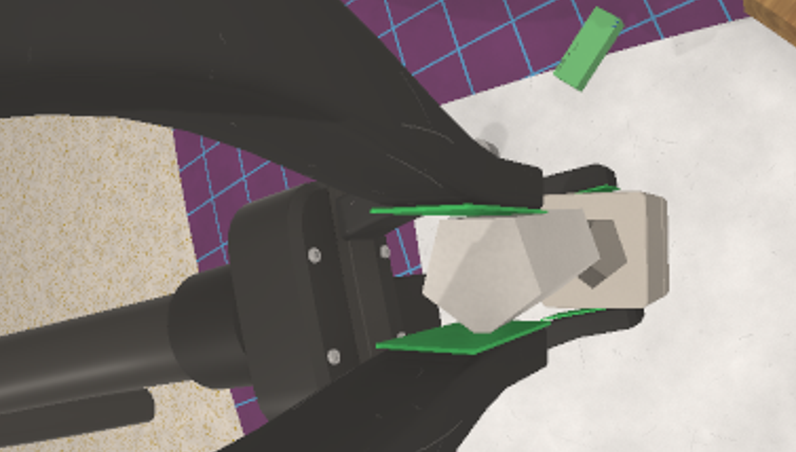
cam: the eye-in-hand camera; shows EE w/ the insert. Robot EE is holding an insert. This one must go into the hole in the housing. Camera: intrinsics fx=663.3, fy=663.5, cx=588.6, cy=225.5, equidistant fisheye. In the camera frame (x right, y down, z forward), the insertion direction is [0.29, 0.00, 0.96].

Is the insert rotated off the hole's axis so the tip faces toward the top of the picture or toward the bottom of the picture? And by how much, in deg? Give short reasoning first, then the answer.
Tip at [558, 245]
50 mm back along its center line: [483, 271]
If it were straight, that would be at [450, 252]
The difference has a component of 21.5 px toward the bottom of the picture
At about 6.59 px/mm, that's 21.5 / 6.59 = 3.3 mm
Its back end leans asin(3.3 / 50) = 4° that way, so its tip points toward the top of the picture
Answer: up, 4°
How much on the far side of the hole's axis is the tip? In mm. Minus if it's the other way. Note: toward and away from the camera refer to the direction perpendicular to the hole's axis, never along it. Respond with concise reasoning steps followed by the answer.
Tip at [558, 245], hole at [591, 250]
Gap along the axis ≈ 30.9 mm
Pushed straight in, it lands at [596, 242]
Its miss has a component of 5.4 px nearer to the camera
Scale that way ≈ 3.58 px/mm
Offset = 5.4 / 3.58 = 1.5 mm
Answer: -1.5
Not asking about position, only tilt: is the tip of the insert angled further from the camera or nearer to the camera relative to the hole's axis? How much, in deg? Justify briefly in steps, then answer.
If it were straight, the insert would be seen about 19° from end-on
It's seen about 14° from end-on
Its back end leans 19 - 14 = 5° nearer to the camera, so its tip points further from the camera
Answer: further, 5°
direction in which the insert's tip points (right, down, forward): [0.18, -0.05, 0.98]
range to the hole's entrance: 17.8 cm
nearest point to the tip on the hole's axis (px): [552, 255]
